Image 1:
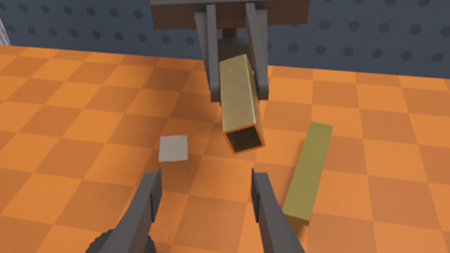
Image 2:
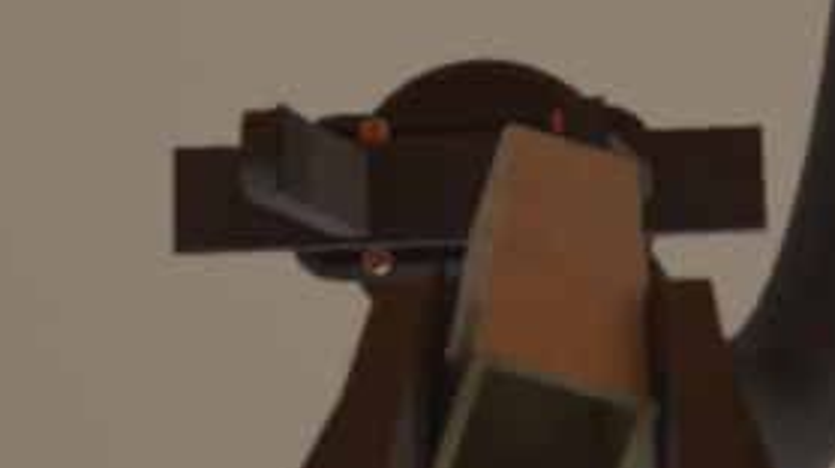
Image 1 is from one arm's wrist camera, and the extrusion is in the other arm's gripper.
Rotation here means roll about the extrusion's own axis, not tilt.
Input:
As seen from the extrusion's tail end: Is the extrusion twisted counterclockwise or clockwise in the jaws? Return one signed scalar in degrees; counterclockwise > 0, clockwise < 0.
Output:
-18.0
